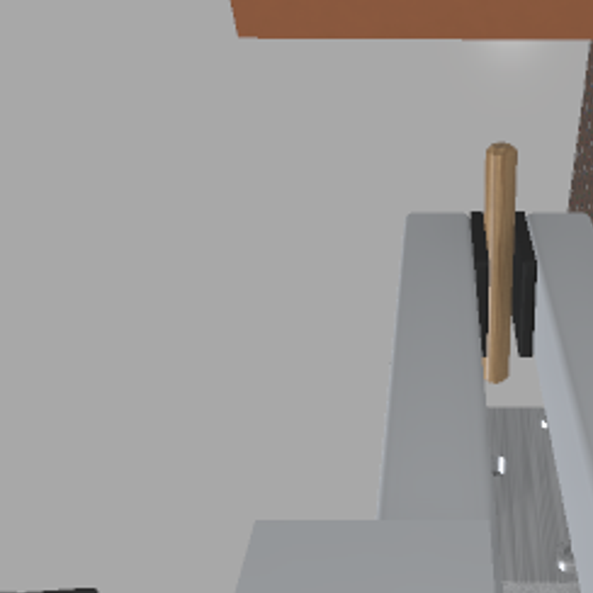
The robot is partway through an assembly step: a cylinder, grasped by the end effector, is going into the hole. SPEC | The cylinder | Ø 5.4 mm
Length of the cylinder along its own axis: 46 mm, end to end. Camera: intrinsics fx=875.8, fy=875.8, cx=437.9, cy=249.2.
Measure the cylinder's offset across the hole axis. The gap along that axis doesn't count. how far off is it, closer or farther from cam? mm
farther, 3 mm
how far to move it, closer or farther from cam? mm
closer, 3 mm
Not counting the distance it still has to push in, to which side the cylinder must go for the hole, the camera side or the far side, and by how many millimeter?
To the camera side, 3 mm.
